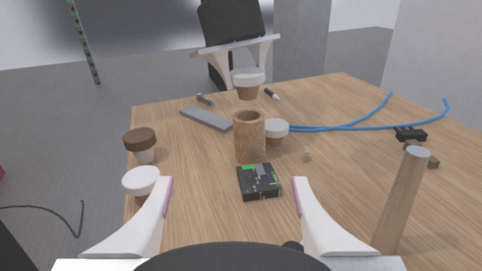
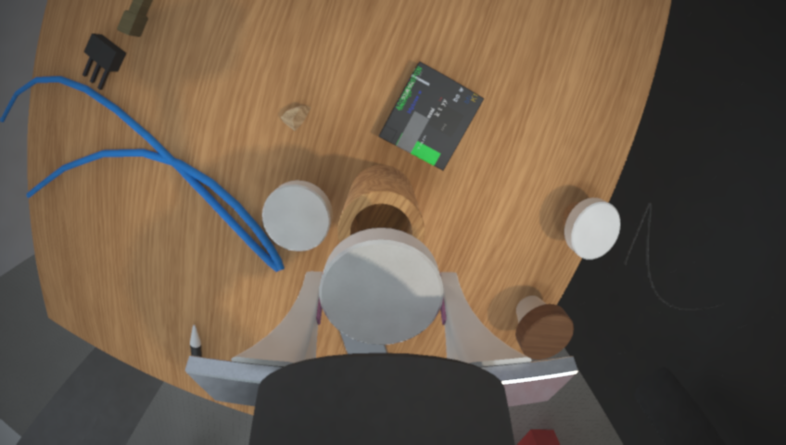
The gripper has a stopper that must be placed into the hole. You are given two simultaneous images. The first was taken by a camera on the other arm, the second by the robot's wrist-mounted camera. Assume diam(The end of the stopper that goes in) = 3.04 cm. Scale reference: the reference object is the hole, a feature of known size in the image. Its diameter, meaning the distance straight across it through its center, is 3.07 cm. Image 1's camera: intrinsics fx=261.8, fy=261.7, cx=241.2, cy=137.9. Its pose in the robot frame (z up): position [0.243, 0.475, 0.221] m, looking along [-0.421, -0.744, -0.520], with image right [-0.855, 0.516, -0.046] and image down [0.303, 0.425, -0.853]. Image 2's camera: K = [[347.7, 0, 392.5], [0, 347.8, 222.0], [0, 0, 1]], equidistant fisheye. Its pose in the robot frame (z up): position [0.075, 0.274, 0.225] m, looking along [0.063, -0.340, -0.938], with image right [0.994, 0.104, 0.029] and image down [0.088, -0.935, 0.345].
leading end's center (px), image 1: (247,97)
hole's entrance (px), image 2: (381,233)
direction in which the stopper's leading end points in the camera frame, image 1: [0.05, 0.85, 0.52]
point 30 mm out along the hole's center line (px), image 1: (247,94)
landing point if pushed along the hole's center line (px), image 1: (248,115)
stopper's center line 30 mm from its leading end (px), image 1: (247,74)
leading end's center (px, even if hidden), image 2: (381,256)
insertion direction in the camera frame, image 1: [0.05, 0.85, 0.52]
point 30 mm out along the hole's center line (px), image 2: (381,260)
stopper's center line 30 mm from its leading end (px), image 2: (381,294)
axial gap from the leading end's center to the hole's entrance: 26.0 mm
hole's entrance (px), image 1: (248,115)
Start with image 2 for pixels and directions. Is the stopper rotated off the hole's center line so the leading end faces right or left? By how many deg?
0°
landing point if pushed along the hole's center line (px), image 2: (381,233)
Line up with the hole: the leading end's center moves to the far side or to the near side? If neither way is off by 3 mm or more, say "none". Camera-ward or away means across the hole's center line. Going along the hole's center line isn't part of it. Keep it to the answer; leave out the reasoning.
none
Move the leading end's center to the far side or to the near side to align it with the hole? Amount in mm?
0.0 mm
